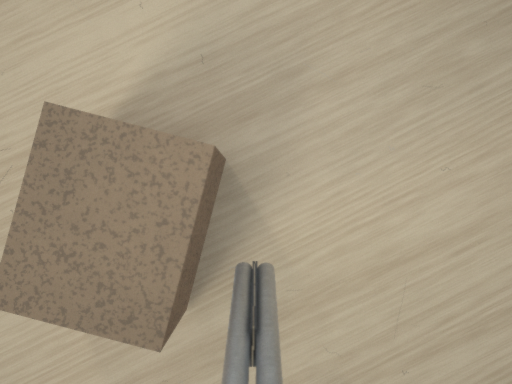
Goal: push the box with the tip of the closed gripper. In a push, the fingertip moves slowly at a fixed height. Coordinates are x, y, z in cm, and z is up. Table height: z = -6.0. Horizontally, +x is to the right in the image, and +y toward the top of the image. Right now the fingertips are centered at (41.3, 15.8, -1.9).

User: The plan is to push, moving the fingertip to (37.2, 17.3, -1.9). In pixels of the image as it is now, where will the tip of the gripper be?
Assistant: (154, 241)

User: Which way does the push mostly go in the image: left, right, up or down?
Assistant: left

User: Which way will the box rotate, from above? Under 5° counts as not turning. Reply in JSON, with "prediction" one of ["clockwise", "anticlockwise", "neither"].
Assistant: {"prediction": "neither"}

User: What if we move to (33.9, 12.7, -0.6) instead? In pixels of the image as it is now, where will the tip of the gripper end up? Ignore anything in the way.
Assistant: (51, 372)

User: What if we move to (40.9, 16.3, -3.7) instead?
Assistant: (245, 256)

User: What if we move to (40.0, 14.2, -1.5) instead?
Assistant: (222, 321)
